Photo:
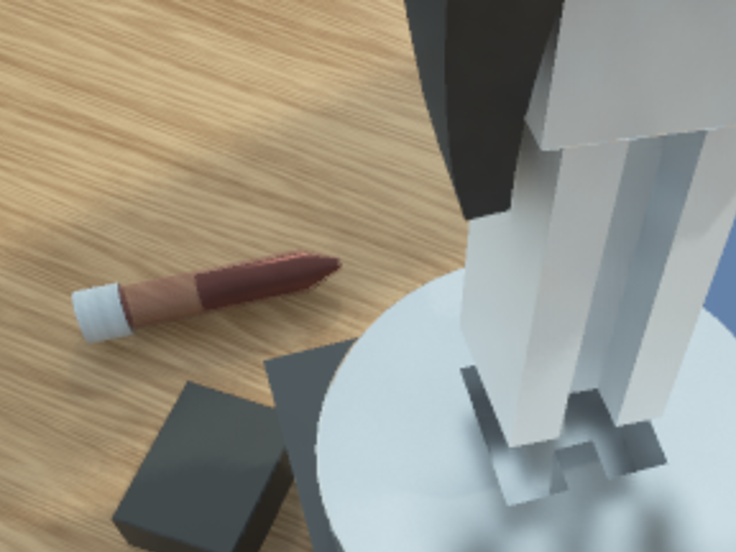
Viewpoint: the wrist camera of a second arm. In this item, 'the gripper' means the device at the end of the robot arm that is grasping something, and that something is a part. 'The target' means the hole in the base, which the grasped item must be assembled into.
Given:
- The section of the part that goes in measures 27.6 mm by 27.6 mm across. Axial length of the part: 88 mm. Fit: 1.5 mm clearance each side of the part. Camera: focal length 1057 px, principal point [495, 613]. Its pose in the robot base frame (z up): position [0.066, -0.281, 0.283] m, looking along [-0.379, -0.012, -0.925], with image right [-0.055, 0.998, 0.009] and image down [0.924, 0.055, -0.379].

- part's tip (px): [558, 374]
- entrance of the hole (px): [561, 415]
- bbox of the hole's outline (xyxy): [464, 335, 661, 500]
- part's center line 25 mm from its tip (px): [583, 262]
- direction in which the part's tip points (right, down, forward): [-0.10, 0.49, 0.87]
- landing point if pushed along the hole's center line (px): [553, 416]
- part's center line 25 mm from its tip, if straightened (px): [569, 277]
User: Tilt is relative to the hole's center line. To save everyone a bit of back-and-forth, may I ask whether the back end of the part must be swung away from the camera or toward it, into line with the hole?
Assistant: Toward
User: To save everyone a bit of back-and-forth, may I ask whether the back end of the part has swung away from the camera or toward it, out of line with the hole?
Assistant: Away
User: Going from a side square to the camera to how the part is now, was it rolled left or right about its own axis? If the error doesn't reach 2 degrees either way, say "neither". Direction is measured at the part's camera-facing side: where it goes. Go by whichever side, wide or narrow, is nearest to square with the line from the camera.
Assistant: right
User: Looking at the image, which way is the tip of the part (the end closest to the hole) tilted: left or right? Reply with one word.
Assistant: left
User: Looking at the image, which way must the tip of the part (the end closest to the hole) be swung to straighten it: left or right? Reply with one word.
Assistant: right
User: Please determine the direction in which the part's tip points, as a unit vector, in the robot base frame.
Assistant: [0.13, -0.09, -0.99]
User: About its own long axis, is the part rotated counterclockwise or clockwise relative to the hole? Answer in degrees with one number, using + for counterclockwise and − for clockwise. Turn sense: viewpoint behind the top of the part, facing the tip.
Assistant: 0.9
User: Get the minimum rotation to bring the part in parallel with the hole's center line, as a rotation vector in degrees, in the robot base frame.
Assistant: [5, 8, 0]
